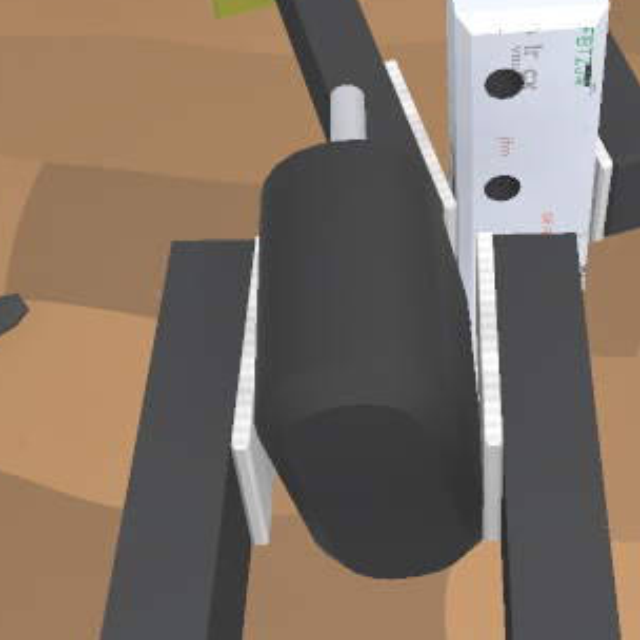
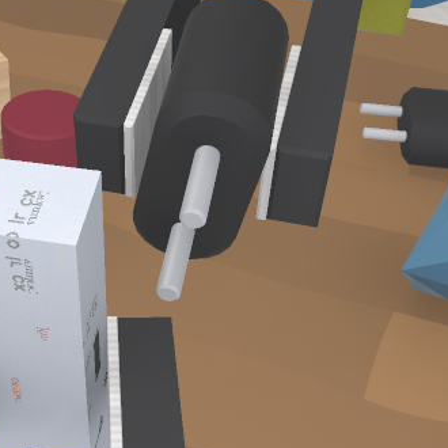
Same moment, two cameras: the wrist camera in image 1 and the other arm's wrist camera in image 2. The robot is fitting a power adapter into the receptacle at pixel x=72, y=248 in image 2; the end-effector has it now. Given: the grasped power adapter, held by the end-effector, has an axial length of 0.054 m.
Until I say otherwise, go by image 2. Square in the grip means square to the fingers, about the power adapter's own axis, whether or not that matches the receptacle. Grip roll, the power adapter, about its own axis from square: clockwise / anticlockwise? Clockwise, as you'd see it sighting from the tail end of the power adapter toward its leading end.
anticlockwise

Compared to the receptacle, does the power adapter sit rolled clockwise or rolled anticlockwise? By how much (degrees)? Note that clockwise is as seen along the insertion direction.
anticlockwise, 11°

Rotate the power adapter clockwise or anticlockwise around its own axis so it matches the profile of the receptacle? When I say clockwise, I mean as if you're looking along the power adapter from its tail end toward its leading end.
clockwise

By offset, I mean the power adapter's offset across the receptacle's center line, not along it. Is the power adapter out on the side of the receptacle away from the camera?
No

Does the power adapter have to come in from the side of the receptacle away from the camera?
No

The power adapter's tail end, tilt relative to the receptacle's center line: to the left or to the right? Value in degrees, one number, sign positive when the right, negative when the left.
0

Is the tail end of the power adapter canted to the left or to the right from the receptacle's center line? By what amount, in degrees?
0°
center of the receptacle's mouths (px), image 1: (503, 138)
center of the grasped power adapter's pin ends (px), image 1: (365, 148)
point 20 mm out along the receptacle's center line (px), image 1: (519, 248)
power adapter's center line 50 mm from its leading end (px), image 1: (378, 465)
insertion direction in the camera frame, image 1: [-0.07, -0.75, 0.66]
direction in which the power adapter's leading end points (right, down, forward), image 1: [-0.07, -0.75, 0.66]
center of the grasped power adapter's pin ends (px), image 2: (179, 259)
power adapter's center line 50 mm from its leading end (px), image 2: (220, 86)
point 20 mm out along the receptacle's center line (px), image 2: (98, 173)
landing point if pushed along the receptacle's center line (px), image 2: (178, 261)
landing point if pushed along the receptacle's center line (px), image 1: (365, 145)
